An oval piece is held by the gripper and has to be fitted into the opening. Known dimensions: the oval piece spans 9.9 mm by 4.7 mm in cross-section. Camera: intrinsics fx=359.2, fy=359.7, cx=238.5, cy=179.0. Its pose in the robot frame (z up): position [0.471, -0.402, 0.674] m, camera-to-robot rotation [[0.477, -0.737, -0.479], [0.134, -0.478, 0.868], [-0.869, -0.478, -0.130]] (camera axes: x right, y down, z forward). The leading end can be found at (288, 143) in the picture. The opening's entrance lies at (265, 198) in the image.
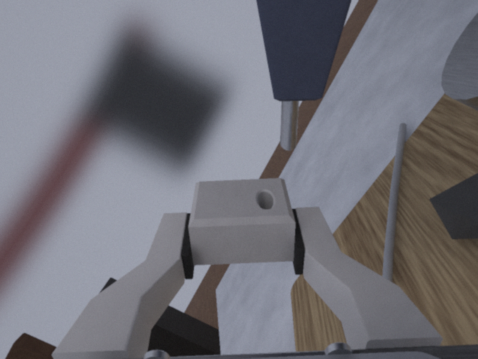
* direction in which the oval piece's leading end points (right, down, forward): [0.02, 0.87, 0.49]
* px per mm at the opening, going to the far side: 1.8
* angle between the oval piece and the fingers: 1 degree
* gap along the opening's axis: 16.6 mm
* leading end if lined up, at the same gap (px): (265, 149)
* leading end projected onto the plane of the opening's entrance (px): (286, 192)

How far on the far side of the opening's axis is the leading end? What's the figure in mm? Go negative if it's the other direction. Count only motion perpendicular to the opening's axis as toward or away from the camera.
4.2

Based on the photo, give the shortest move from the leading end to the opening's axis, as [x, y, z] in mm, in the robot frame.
[-3.3, -4.4, 5.3]

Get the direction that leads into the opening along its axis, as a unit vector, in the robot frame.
[-0.86, 0.03, -0.51]

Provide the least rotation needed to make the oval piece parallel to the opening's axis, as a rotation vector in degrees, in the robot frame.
[0, -1, -1]
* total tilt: 1 degree
